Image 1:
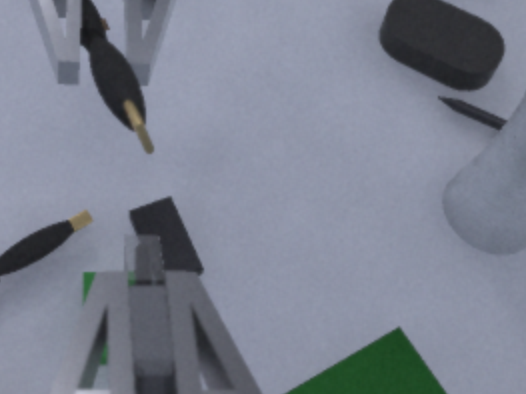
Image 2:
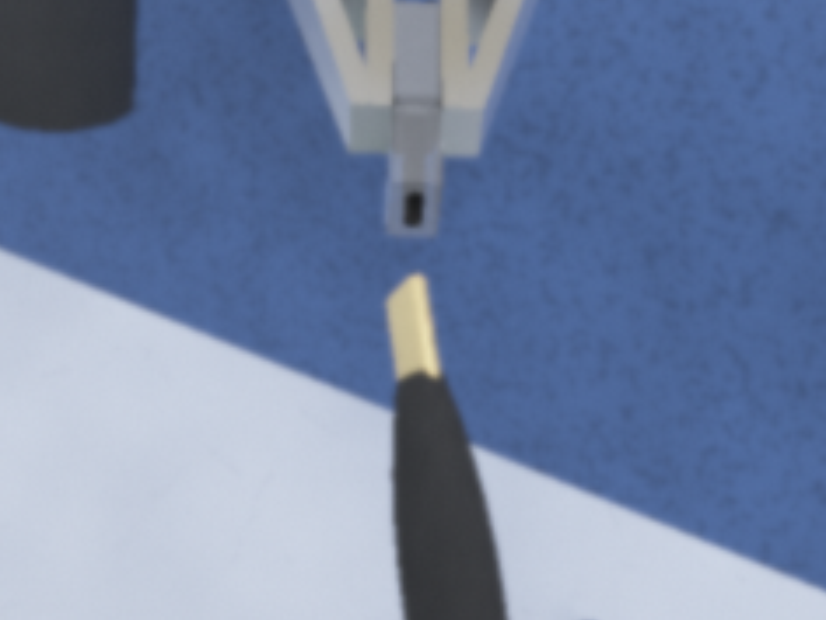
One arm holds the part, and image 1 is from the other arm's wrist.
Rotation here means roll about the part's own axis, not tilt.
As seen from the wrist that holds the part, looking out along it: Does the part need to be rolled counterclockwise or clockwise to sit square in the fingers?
Counterclockwise
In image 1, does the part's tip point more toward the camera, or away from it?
Toward
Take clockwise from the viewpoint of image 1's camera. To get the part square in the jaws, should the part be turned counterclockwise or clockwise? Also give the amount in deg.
Clockwise, 24 deg
